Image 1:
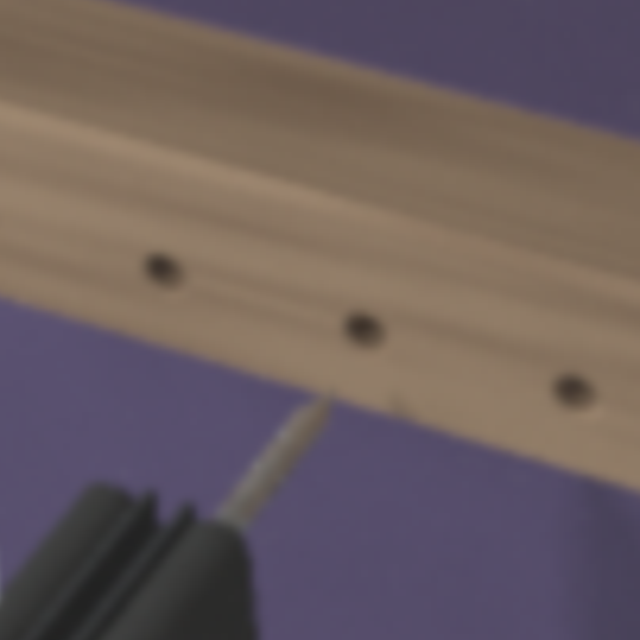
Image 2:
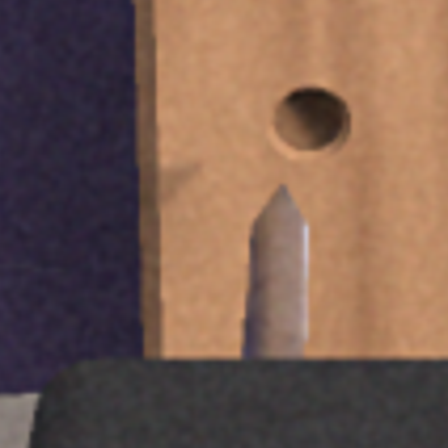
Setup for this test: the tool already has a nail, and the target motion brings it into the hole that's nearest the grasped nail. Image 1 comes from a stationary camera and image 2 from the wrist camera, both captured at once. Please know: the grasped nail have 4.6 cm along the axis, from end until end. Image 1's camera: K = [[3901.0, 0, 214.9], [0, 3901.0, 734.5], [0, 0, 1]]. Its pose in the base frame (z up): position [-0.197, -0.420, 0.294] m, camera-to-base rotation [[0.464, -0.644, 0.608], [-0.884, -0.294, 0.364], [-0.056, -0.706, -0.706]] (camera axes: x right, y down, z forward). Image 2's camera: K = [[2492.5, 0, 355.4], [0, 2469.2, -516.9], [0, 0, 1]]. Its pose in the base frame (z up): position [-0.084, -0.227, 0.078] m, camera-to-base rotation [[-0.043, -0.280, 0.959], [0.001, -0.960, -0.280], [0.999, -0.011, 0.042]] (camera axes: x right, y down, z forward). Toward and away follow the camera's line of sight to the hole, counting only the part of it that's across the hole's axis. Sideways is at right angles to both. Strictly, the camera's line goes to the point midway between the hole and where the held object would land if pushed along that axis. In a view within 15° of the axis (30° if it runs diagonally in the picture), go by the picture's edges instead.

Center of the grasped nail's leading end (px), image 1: (333, 391)
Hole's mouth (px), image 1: (365, 335)
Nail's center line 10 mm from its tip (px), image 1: (276, 464)
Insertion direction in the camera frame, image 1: [0.48, -0.64, 0.60]
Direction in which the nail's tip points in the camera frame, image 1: [0.50, -0.66, 0.56]
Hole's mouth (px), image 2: (308, 124)
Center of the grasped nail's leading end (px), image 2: (282, 188)
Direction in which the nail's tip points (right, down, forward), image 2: [0.00, -0.24, 0.97]
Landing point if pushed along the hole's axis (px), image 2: (280, 125)
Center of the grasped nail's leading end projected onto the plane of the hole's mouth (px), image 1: (366, 349)
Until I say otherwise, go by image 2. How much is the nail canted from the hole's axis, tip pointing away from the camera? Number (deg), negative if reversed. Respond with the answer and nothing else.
2
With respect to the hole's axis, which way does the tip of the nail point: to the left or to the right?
Right
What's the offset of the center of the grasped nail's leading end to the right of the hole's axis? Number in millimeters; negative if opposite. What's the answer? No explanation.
-1.5
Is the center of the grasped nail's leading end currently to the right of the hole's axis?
No
